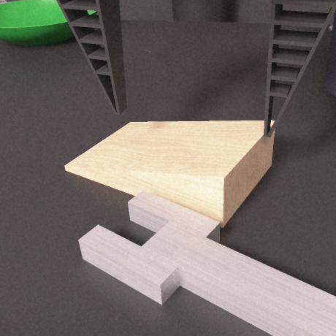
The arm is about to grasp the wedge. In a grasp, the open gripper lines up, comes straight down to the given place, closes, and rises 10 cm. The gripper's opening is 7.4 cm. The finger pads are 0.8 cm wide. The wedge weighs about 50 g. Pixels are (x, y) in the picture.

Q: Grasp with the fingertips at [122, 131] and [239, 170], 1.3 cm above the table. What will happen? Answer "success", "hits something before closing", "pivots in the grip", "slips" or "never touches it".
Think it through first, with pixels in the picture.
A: Way in: a finger hits the wedge at [244, 149].
Answer: hits something before closing
